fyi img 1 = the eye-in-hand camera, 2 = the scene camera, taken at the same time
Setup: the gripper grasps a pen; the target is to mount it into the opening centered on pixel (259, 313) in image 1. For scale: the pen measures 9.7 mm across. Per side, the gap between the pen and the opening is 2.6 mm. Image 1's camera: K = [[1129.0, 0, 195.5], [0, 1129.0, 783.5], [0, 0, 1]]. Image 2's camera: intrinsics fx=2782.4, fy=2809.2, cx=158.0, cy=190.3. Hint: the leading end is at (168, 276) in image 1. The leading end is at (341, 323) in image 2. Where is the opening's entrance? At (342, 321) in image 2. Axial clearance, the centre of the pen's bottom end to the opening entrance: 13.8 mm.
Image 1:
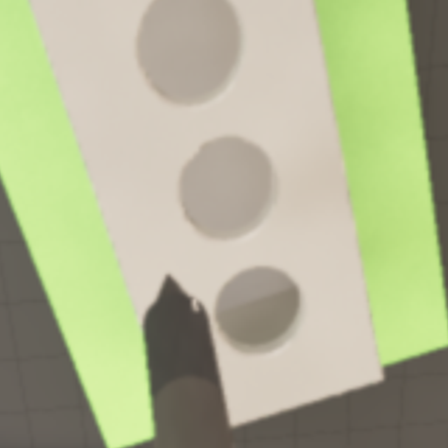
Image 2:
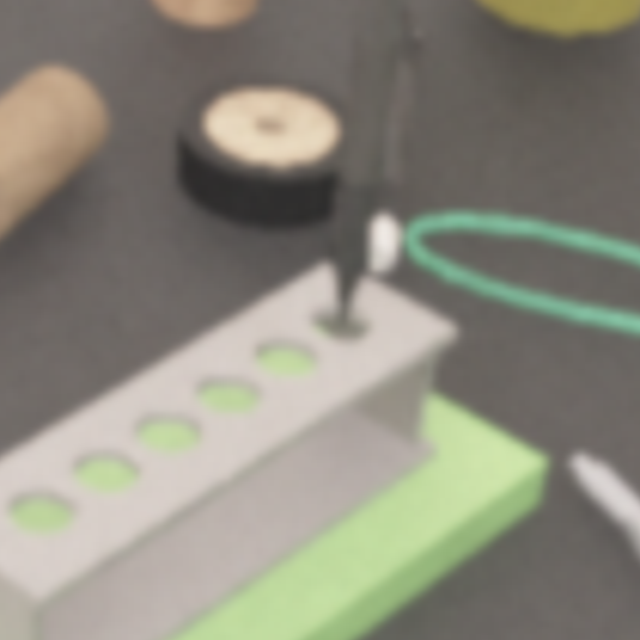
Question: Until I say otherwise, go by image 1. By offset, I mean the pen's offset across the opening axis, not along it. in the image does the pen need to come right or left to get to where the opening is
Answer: right
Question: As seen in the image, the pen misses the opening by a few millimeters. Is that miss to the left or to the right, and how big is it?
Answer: To the left, 12.8 mm
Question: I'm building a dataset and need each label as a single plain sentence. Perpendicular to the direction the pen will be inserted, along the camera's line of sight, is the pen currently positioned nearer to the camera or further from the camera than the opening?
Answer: It is positioned nearer to the camera.
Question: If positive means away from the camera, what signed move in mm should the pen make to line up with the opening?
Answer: +15.7 mm
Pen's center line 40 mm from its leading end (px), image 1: (188, 409)
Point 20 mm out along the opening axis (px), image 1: (274, 369)
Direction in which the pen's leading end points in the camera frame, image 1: [-0.08, -0.73, 0.68]
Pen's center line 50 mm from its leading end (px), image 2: (365, 137)
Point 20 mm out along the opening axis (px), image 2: (350, 251)
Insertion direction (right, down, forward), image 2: [-0.06, 0.83, 0.55]
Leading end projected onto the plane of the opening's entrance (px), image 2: (336, 372)
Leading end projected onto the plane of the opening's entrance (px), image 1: (162, 240)
